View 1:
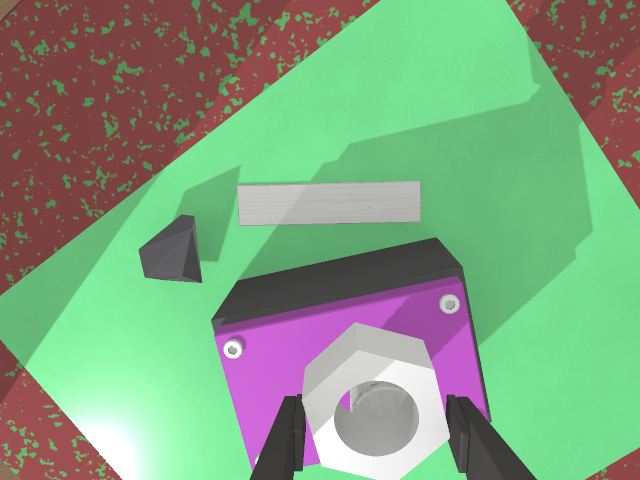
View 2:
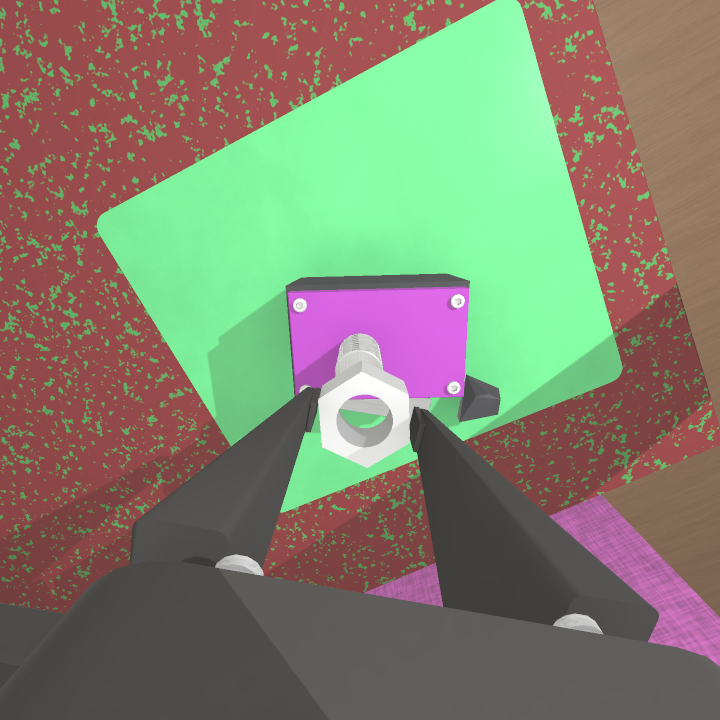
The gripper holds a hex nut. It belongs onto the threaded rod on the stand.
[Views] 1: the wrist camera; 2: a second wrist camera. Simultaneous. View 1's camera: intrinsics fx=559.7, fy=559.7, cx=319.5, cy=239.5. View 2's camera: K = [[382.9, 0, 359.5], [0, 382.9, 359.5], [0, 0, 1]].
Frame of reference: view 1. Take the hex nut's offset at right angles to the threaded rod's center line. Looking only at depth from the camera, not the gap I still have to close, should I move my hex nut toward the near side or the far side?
Toward the far side.
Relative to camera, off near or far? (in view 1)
Near
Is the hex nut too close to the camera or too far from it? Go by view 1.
Too close
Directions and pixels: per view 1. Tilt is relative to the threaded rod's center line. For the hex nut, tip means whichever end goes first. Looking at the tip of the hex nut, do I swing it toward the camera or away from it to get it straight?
Away
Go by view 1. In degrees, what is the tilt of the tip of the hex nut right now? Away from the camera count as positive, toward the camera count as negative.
-3°
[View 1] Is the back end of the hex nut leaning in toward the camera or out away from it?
away
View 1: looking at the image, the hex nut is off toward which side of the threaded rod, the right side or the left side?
the left side
